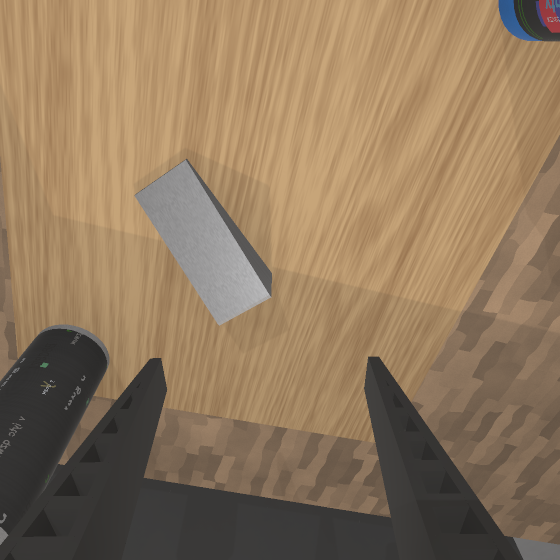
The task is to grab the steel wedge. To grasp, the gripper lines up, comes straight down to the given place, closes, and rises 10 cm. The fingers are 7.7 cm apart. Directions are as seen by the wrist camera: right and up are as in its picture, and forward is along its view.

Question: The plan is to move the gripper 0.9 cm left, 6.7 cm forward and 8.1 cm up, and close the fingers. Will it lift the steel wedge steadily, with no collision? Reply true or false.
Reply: false

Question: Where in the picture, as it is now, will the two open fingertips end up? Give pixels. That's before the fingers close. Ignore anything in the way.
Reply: [182, 196] and [324, 195]

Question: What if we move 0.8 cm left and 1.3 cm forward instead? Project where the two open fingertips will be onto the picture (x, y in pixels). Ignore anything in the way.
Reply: [152, 367] and [338, 365]

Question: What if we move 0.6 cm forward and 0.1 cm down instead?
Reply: [168, 374] and [362, 373]
